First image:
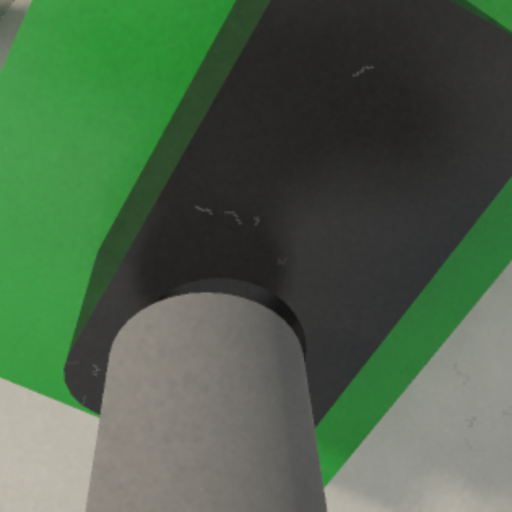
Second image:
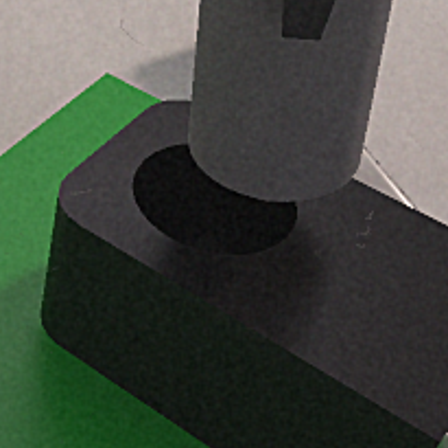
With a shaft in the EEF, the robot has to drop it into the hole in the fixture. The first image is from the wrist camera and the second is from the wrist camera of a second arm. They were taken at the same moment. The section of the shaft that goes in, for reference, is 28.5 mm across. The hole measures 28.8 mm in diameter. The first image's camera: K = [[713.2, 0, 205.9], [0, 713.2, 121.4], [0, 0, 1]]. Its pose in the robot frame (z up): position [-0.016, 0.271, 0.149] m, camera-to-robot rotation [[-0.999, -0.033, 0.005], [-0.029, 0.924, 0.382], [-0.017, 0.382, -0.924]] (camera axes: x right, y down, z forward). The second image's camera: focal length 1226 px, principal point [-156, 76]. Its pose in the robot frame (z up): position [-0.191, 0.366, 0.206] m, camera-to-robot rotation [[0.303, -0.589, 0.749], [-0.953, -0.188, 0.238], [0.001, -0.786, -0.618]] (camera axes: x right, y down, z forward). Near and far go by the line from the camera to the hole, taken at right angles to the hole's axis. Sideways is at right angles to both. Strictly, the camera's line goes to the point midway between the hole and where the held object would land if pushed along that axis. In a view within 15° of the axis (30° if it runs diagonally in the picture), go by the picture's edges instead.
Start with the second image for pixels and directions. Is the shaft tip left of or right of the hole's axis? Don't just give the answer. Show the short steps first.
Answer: Leading end at [271, 153], hole at [213, 196]
Gap along the axis ≈ 10.5 mm
Pushed straight in, it lands at [259, 197]
Its miss has a component of 44.0 px right
Scale that way ≈ 5.87 px/mm
Offset = 44.0 / 5.87 = 7.5 mm
=> Right
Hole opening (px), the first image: [219, 350]
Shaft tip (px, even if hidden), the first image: [206, 356]
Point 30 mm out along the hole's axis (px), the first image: [219, 510]
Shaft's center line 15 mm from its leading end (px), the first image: [206, 444]
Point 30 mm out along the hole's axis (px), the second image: [247, 63]
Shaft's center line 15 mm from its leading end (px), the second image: [281, 85]
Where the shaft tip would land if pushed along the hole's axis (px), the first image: [207, 312]
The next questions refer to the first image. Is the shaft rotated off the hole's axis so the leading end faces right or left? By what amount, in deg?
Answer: 1° left
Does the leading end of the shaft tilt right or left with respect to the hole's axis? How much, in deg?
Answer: 1° left
